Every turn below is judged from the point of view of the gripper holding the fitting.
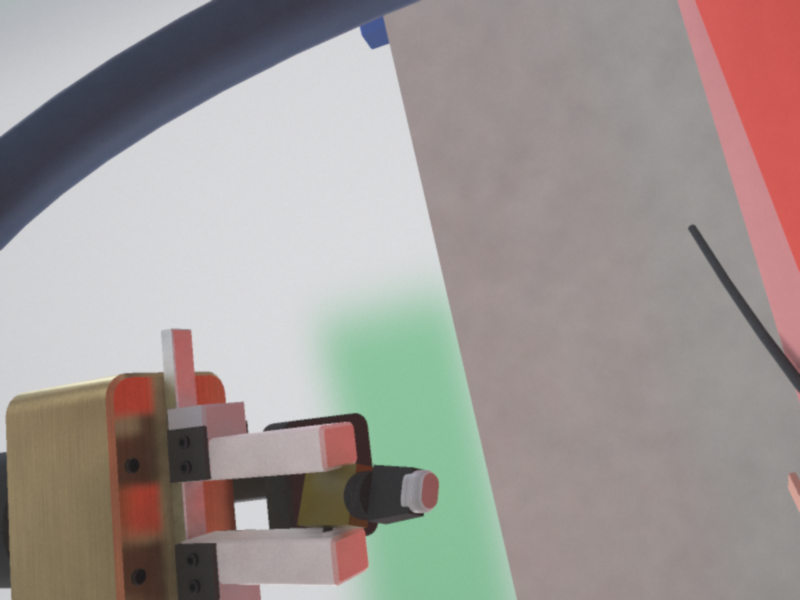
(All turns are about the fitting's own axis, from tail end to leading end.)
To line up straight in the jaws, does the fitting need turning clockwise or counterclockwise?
clockwise
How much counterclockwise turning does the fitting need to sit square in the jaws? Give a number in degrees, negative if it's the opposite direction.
-19
